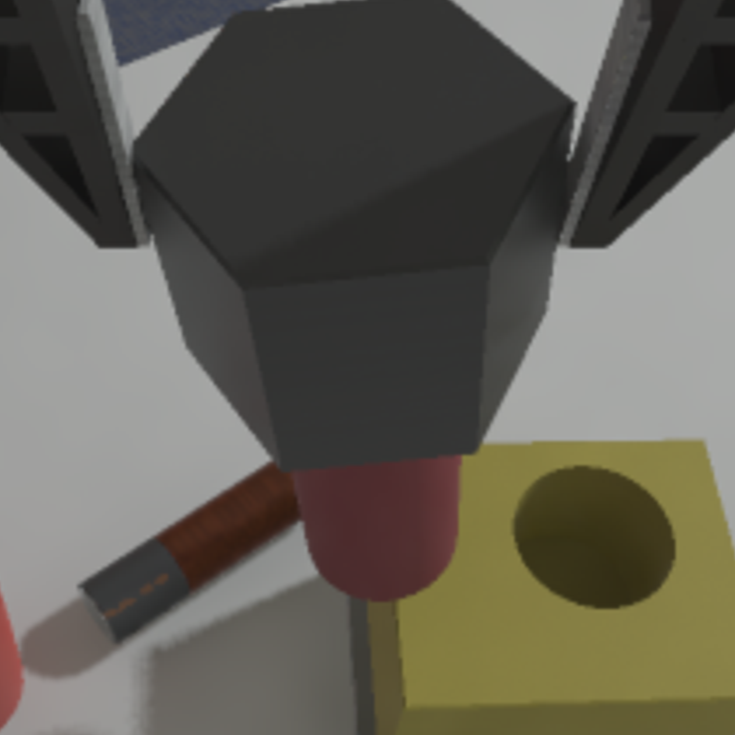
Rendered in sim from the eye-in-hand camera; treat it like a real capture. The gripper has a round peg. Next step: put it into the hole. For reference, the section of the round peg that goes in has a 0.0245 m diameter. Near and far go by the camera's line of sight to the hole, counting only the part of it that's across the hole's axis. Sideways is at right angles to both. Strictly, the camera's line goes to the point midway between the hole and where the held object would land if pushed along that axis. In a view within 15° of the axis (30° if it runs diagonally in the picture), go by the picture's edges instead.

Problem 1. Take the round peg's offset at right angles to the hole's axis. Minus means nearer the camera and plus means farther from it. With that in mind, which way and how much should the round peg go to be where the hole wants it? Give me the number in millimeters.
+19.1 mm
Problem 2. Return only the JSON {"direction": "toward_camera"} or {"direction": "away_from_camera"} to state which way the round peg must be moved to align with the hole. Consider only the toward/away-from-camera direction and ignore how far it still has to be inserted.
{"direction": "away_from_camera"}
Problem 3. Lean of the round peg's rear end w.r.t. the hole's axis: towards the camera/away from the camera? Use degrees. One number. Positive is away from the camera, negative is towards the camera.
-4
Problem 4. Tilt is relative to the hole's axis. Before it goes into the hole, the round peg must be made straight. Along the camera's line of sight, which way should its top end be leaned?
Away from the camera
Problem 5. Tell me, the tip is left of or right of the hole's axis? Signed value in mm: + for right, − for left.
-33.0
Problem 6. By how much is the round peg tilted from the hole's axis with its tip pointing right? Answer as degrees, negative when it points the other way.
6
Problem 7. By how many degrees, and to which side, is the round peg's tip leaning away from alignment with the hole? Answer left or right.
6 degrees, right
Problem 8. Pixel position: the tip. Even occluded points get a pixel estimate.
[381, 532]
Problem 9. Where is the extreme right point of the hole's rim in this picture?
[673, 563]
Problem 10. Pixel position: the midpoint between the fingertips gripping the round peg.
[353, 229]
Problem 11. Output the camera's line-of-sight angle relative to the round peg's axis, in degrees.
28
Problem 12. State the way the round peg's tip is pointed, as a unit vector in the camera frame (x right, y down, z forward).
[0.08, 0.50, 0.86]
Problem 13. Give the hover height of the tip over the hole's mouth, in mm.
8.9
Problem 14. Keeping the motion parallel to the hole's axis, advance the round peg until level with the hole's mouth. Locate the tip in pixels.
[376, 557]
